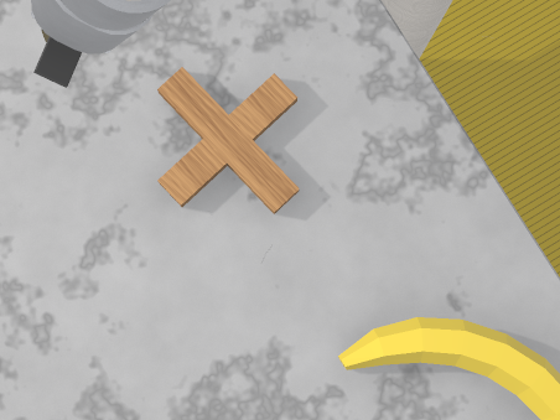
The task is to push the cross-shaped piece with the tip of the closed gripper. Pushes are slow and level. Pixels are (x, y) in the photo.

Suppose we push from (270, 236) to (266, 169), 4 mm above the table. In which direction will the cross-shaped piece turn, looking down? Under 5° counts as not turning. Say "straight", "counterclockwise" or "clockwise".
counterclockwise

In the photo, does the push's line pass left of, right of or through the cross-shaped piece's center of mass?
Right of it

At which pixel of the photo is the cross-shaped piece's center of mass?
(228, 140)

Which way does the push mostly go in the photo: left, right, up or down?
up
